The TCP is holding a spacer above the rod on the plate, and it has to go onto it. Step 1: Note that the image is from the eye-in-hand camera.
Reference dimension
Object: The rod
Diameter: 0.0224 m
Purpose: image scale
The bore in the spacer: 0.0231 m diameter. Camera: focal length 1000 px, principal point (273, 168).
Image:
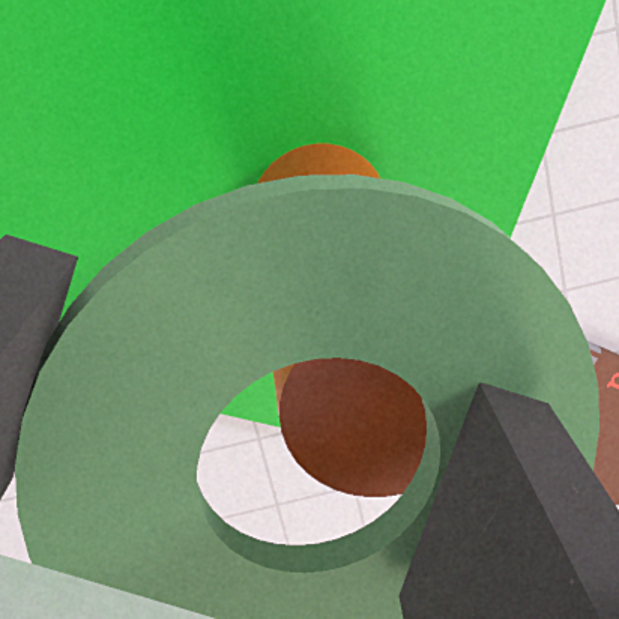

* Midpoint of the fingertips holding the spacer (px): (243, 427)

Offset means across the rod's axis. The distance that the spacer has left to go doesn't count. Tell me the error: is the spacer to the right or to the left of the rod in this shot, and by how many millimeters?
To the left, 7.9 millimeters

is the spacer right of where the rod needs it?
no

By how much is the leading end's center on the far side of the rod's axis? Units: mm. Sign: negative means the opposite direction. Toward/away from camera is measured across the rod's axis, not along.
-4.4
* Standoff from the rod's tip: 9.7 mm

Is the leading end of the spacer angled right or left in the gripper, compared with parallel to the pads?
Left
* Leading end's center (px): (311, 444)
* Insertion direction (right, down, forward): [-0.07, -0.31, 0.95]
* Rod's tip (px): (383, 408)

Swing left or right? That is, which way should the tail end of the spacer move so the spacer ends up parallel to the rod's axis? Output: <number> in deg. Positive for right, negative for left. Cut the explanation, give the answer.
-6

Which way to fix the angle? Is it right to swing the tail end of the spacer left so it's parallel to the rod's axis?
Yes
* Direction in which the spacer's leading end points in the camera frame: [-0.17, -0.31, 0.94]
